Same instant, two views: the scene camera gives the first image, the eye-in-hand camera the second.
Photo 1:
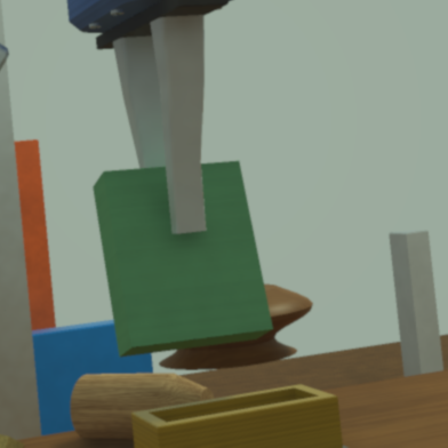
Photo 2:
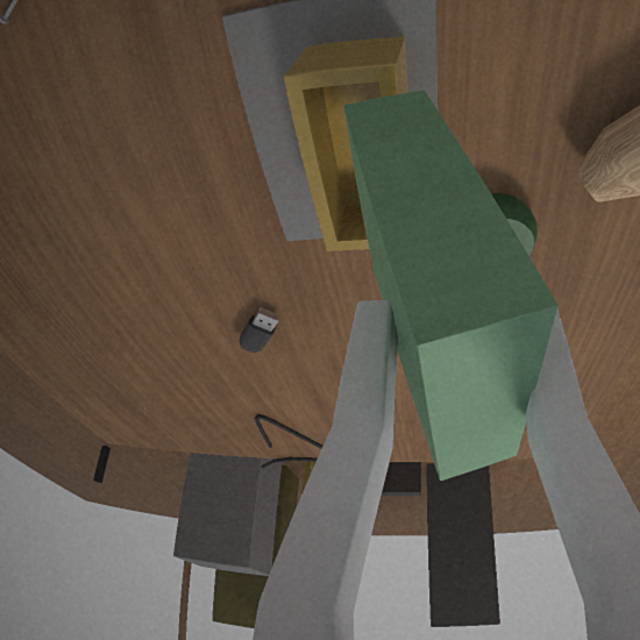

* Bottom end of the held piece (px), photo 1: (196, 343)
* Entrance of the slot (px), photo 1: (233, 404)
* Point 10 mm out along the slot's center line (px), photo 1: (230, 377)
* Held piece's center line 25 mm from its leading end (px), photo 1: (185, 280)
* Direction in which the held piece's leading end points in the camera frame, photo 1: [0.17, 0.93, -0.33]
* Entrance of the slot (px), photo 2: (353, 170)
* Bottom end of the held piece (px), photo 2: (394, 191)
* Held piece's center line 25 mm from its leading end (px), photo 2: (417, 251)
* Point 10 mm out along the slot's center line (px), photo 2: (348, 188)
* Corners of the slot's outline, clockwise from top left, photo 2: (302, 89), (379, 81), (397, 238), (336, 241)
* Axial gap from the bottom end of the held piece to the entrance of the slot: 22.1 mm
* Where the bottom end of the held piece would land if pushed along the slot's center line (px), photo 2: (400, 149)
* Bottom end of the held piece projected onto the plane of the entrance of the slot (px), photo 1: (202, 400)
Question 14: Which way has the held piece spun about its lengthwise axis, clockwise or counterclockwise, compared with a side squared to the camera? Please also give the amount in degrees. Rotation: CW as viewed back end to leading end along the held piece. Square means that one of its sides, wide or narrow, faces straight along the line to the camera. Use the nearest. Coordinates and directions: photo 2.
11° clockwise
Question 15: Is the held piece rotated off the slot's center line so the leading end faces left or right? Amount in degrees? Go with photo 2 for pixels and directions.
17° left
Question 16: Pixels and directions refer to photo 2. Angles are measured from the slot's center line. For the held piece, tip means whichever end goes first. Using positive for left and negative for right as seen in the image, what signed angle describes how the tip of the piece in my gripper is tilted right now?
17°
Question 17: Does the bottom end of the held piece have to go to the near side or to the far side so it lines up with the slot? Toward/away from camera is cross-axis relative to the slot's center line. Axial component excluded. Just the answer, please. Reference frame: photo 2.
Far side
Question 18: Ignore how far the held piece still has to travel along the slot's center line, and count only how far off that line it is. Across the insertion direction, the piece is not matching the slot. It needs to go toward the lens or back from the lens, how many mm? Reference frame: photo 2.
Back from the lens, 11.3 mm.
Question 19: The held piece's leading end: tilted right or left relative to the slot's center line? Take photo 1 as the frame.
Right
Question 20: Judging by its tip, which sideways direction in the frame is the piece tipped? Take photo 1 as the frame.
Right
